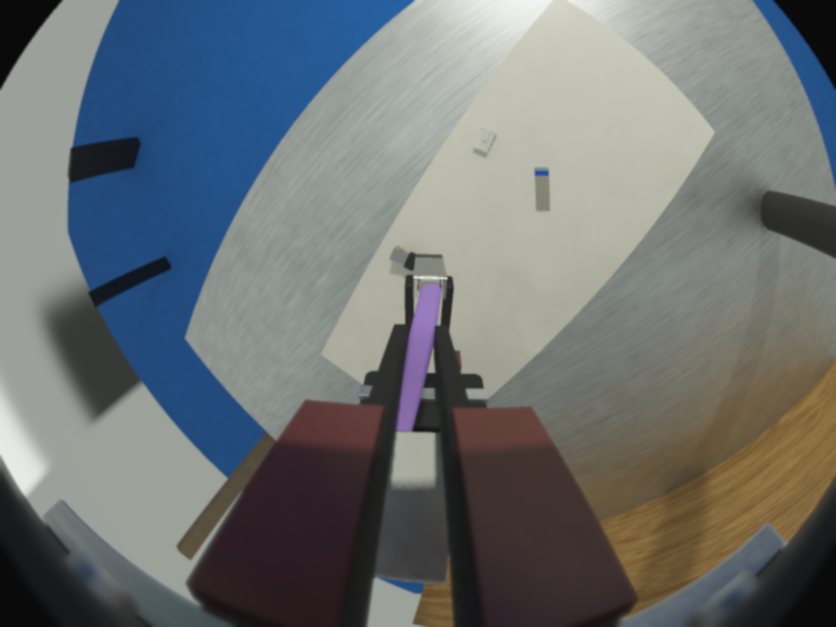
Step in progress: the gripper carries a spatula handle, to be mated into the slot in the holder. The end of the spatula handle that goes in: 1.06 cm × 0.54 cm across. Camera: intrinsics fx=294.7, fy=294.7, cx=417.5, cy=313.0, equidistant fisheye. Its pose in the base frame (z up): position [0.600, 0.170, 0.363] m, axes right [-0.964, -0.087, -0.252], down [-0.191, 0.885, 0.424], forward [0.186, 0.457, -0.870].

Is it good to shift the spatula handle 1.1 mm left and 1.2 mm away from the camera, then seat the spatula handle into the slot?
No. Swing the spatula handle's rear end 6.2° right and 4.4° towards the camera, pivoting on its leading end. Twist it 8.1° clockwise, as seen from its rear end. Then make that move, and push it straight in.
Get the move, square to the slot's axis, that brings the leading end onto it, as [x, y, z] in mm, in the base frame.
[0.9, 1.3, 0.2]
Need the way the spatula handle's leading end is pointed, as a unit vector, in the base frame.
[0.13, -0.09, -0.99]
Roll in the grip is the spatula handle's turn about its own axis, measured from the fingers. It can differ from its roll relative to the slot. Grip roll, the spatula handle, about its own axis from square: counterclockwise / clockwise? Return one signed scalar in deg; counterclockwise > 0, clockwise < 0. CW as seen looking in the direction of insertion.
8.3
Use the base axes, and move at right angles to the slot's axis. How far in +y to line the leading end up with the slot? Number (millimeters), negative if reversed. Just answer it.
1.3
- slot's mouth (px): (429, 288)
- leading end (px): (431, 286)
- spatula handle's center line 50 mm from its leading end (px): (420, 346)
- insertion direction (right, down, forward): [0.02, -0.46, 0.89]
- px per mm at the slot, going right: 1.9
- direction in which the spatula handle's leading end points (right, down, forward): [0.13, -0.52, 0.84]
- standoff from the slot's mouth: 0.5 mm
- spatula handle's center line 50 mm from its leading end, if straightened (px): (434, 338)
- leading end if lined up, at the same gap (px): (429, 288)
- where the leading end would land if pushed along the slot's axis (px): (431, 286)
